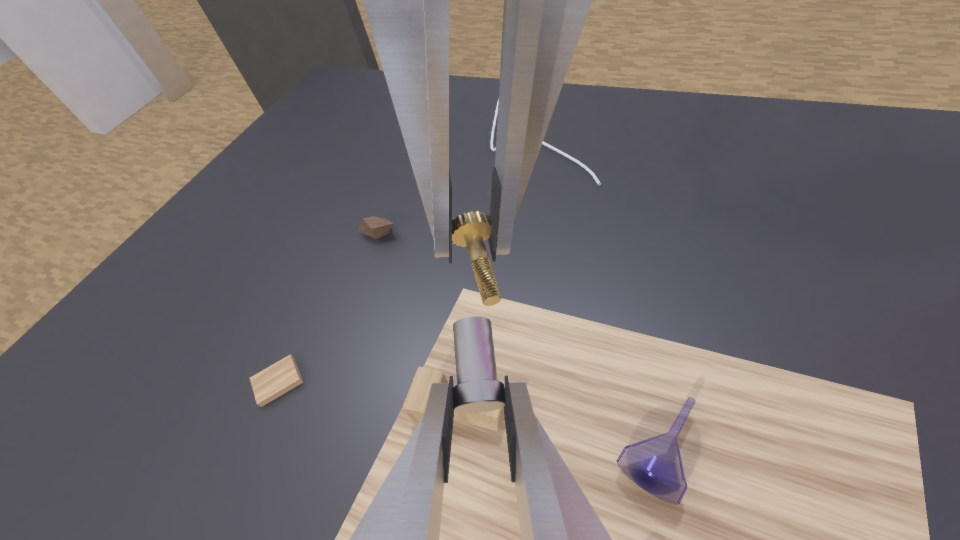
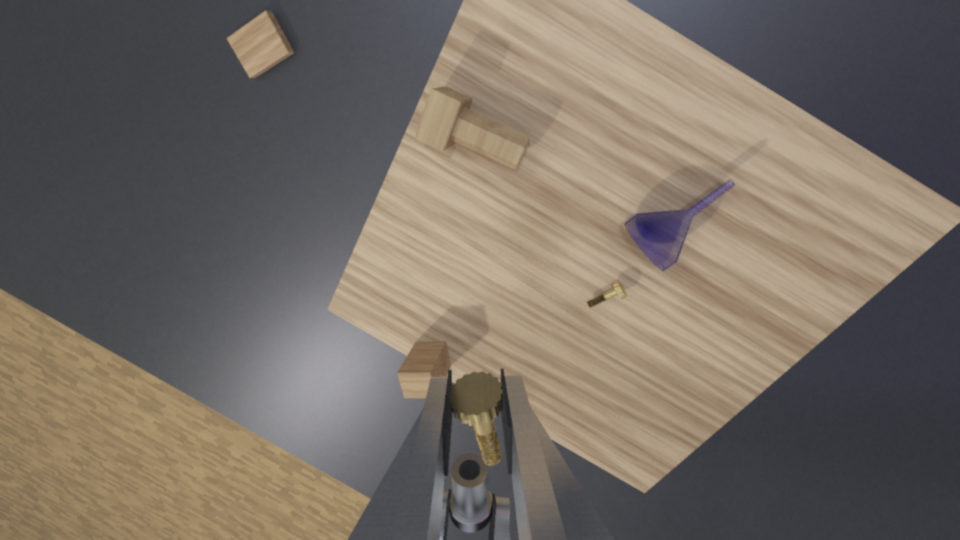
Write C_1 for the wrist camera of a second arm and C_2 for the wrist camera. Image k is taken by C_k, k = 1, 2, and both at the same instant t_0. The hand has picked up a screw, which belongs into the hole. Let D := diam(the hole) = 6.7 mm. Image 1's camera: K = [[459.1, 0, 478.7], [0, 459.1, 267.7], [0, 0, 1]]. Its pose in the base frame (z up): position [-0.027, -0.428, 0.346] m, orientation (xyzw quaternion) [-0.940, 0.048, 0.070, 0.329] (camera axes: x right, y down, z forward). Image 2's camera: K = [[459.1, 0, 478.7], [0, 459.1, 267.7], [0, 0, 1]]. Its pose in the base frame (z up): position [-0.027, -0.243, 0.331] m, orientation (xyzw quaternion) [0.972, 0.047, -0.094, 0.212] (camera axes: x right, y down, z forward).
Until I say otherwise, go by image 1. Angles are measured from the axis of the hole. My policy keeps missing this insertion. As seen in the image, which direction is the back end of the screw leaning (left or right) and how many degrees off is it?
Left, 9.0 degrees
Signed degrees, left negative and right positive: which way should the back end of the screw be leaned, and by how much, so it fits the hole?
+9.0°
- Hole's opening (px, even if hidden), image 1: (471, 324)
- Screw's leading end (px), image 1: (492, 301)
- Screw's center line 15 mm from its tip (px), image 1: (479, 259)
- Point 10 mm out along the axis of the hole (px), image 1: (469, 293)
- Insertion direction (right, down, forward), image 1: [0.10, 0.87, -0.48]
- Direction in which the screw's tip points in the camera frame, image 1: [0.25, 0.85, -0.46]
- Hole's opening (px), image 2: (469, 469)
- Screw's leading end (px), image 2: (492, 456)
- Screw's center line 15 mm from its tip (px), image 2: (483, 425)
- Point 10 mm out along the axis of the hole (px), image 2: (468, 450)
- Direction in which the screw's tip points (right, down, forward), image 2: [0.17, 0.81, 0.56]
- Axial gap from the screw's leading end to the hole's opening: 7 mm
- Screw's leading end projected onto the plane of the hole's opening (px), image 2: (491, 469)
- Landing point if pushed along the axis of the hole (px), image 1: (494, 322)
